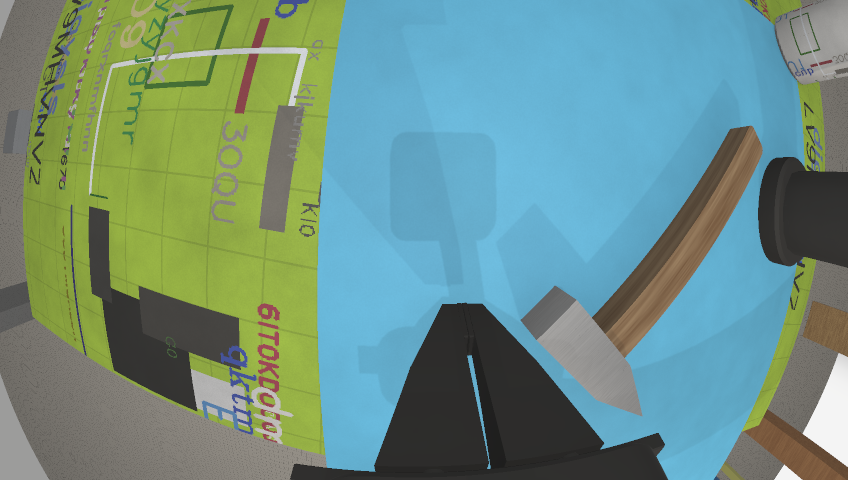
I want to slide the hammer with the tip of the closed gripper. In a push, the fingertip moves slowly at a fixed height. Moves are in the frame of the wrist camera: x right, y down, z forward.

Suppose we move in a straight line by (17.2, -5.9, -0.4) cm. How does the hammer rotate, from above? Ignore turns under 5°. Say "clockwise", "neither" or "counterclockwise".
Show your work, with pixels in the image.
The push goes from (461, 312) to (722, 200).
In the image, it goes mostly right.
The center of mass is at (602, 342).
The push's line passes above the center of mass.
Pushing right, above the center of mass, turns it clockwise.
Answer: clockwise

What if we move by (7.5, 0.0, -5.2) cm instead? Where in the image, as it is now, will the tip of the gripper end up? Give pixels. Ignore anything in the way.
(663, 328)

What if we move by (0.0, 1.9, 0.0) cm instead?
(460, 350)

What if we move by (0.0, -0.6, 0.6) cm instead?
(460, 297)
